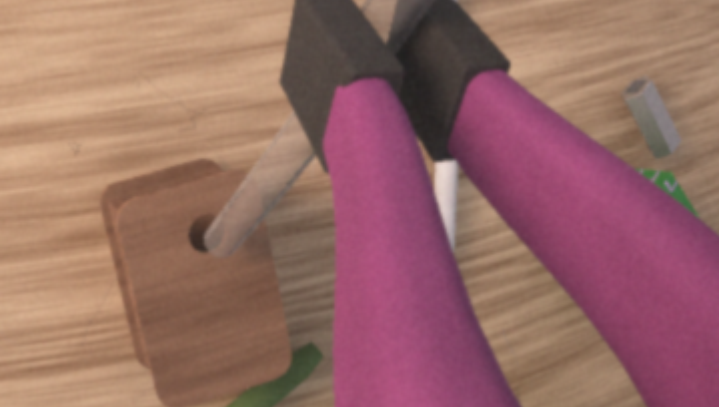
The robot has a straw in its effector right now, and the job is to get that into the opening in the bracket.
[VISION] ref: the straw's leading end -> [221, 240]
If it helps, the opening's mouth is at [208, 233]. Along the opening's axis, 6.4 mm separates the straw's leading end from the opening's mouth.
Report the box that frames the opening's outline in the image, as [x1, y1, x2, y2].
[188, 214, 227, 253]

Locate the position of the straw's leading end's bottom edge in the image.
[224, 257]

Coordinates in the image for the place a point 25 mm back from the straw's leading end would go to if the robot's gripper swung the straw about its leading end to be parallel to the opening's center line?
[255, 263]

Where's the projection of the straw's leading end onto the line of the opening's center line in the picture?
[215, 238]

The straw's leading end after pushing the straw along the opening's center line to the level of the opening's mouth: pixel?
[214, 235]

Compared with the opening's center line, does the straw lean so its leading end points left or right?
left

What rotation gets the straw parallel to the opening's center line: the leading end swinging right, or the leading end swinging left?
right

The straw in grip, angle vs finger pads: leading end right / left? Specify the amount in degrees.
4 degrees left

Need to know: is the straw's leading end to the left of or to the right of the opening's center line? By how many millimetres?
1.4 mm right

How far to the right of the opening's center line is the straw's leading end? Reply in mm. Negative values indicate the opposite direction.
1.4

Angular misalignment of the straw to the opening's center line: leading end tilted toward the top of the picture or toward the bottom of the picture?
down

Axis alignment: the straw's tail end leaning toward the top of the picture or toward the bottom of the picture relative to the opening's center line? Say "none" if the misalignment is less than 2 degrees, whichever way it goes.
up

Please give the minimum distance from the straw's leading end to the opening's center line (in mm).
1.5
